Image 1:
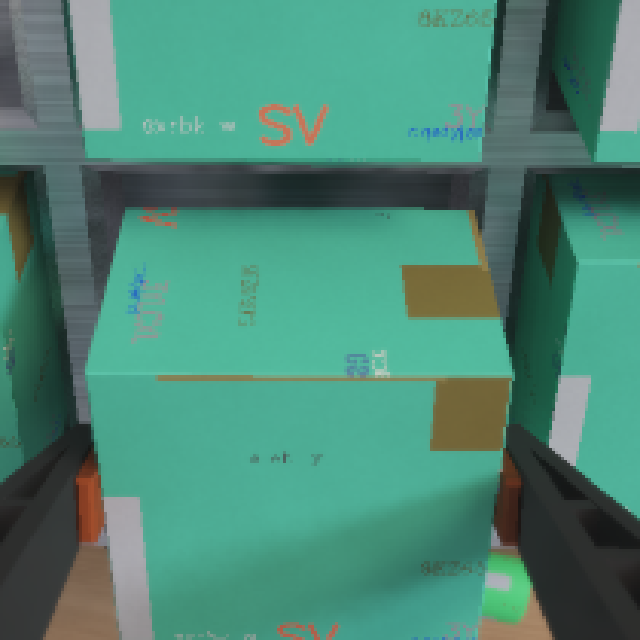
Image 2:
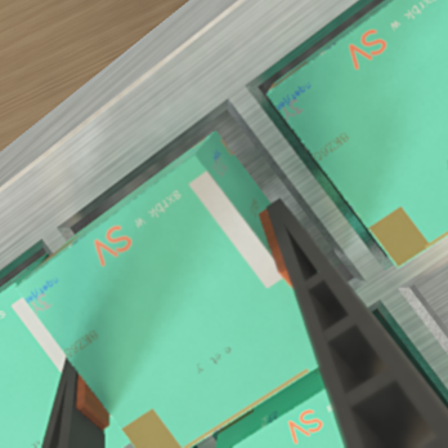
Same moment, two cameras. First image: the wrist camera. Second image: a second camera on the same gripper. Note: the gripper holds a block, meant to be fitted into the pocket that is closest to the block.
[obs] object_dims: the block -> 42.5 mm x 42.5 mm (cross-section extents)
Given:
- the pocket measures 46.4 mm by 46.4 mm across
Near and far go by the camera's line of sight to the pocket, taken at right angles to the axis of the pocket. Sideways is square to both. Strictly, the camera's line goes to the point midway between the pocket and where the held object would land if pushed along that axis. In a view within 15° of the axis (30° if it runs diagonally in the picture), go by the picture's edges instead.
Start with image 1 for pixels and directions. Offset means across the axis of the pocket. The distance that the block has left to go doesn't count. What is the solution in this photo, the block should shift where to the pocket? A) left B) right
A

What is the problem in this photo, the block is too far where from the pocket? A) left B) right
B

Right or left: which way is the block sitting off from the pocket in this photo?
right
